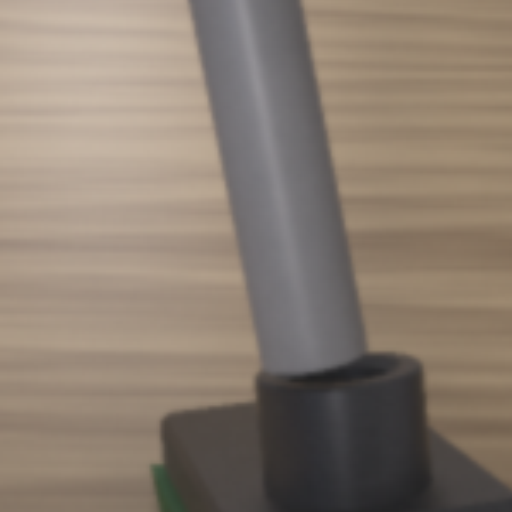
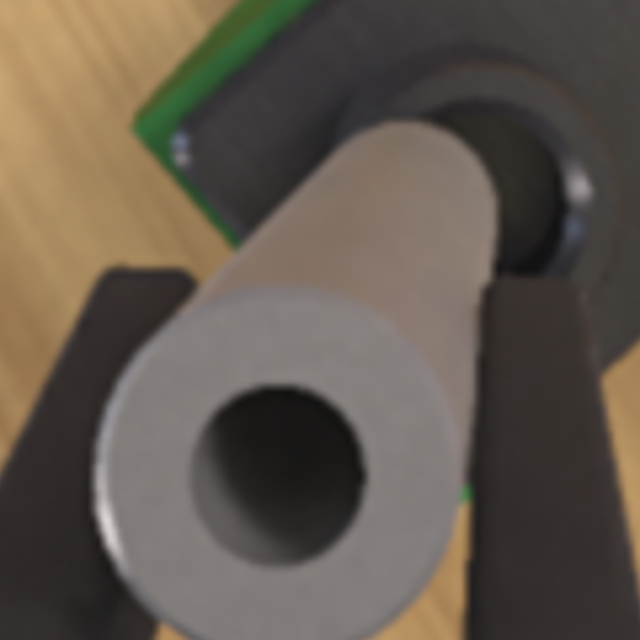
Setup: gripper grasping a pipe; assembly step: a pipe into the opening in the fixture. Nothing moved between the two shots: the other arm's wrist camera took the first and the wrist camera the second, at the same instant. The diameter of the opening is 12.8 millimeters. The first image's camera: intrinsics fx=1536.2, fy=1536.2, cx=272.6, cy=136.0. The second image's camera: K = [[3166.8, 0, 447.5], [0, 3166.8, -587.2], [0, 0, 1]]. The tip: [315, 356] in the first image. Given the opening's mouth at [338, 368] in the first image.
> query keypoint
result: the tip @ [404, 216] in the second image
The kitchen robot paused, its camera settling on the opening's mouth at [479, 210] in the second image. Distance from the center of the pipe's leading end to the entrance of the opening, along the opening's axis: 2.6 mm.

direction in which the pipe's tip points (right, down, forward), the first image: [0.19, 0.98, 0.11]
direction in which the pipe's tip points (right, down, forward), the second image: [0.03, 0.17, 0.99]
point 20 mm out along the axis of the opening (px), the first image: [324, 200]

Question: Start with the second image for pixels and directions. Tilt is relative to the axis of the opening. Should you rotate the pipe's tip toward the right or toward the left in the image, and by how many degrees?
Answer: Toward the left, 5°
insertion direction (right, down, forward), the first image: [0.09, 0.99, 0.06]
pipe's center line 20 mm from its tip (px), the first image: [281, 188]
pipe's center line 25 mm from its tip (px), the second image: [388, 250]

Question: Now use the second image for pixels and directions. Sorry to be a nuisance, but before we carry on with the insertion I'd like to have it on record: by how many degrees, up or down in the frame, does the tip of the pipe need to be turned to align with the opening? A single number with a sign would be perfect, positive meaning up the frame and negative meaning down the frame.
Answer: +4°

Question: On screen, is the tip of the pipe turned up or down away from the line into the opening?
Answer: down
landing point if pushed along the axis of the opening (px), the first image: [317, 378]
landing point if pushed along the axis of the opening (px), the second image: [402, 211]
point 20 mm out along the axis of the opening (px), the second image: [505, 257]

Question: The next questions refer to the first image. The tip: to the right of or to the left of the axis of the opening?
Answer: left

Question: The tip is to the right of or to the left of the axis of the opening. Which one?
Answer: left
